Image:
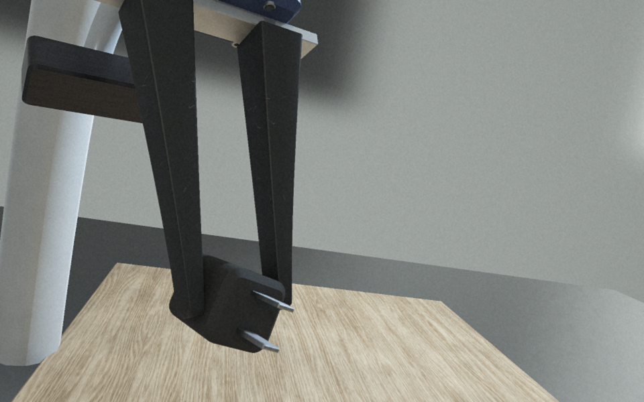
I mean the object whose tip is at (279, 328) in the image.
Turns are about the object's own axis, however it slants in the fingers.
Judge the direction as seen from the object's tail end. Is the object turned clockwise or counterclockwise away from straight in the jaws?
Counterclockwise
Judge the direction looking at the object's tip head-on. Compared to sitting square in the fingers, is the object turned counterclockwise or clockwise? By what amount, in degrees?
19 degrees clockwise
